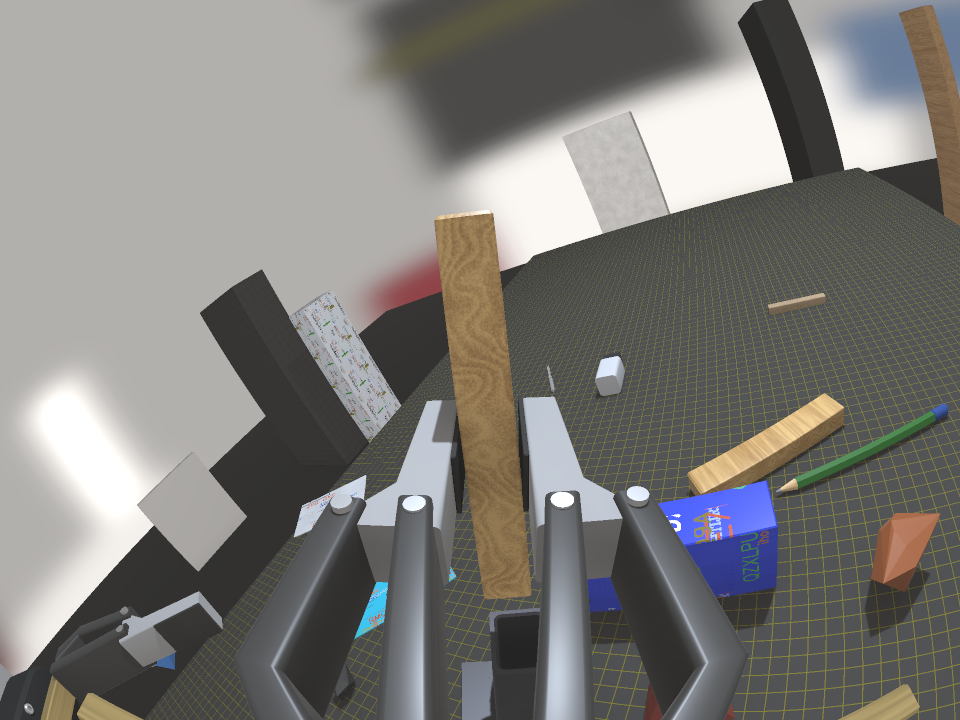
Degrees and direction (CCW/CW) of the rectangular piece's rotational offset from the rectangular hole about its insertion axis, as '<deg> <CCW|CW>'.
3 CW
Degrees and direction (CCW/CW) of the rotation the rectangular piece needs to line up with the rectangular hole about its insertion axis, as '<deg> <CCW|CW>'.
3 CCW
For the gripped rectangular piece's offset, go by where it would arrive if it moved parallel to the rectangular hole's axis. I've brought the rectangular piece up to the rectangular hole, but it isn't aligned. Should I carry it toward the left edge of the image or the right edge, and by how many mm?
The right edge, 4.6 mm
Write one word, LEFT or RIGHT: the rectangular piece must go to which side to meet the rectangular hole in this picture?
RIGHT
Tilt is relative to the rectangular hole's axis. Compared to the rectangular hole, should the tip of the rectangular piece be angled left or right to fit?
Left.
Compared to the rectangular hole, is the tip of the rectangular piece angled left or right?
Right.
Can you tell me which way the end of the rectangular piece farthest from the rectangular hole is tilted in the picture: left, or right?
Left
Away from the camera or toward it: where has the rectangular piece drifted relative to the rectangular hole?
Away from it
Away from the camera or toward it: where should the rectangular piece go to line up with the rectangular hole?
Toward it
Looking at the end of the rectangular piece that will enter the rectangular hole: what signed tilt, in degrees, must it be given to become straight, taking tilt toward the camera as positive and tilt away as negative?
-13°
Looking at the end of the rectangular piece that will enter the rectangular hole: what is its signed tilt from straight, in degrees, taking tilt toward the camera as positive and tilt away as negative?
13°
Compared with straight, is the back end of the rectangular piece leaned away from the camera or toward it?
Away from the camera
